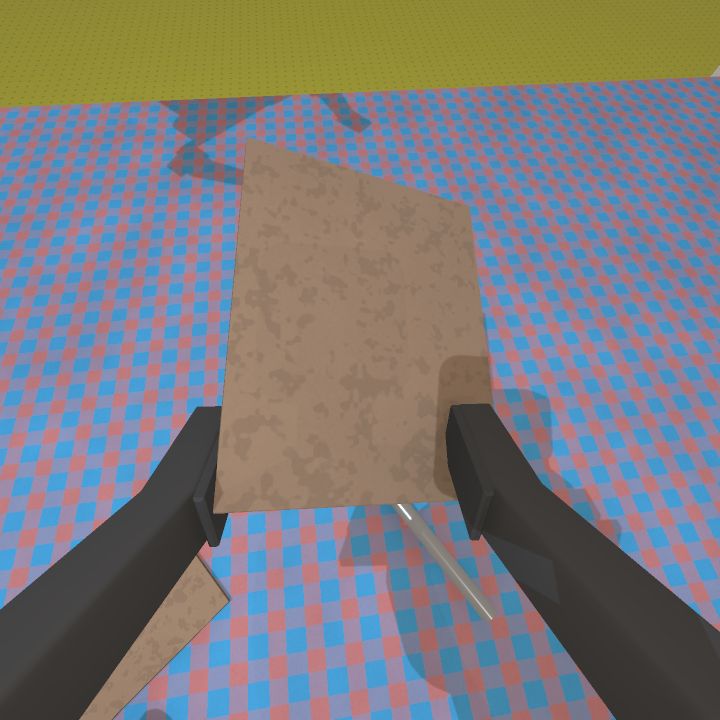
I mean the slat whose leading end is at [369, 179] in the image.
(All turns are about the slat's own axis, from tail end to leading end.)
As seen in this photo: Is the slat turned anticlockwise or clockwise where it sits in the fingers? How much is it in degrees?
20.8° clockwise
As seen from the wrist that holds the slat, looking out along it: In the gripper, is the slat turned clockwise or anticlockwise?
Clockwise
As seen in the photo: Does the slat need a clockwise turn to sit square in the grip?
No
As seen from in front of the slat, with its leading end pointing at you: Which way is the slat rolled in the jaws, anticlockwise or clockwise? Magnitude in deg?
20.8° anticlockwise
